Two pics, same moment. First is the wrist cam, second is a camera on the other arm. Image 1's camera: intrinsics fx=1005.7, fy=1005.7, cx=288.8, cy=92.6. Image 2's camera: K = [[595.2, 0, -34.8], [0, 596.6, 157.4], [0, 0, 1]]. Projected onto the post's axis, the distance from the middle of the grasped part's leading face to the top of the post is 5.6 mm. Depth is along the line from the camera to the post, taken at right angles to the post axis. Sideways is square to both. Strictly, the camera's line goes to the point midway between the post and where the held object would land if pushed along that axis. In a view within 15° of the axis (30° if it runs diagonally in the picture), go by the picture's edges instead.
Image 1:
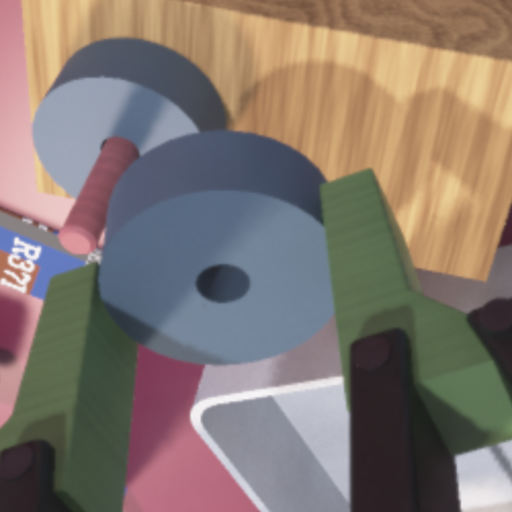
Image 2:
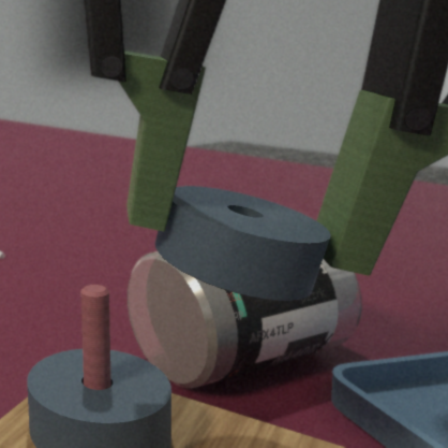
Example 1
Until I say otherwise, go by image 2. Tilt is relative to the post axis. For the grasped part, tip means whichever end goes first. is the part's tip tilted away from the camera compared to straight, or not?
yes
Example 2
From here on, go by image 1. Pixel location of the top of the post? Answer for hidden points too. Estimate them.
(76, 243)
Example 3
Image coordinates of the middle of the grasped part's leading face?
(223, 220)
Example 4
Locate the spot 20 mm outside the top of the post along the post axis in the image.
(32, 331)
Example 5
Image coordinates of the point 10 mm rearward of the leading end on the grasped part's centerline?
(223, 265)
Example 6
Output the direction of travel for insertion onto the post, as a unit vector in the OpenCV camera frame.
[0.18, -0.59, 0.79]
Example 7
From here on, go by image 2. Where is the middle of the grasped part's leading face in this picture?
(230, 264)
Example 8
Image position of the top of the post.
(94, 288)
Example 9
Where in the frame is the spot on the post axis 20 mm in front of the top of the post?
(93, 211)
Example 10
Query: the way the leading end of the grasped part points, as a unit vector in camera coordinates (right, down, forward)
[-0.15, 0.96, 0.25]
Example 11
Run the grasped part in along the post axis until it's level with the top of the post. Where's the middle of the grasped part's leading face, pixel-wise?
(229, 285)
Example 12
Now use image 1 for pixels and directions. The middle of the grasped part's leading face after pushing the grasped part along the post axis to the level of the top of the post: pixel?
(231, 196)
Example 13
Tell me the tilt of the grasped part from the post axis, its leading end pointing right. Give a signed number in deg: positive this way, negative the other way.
-12
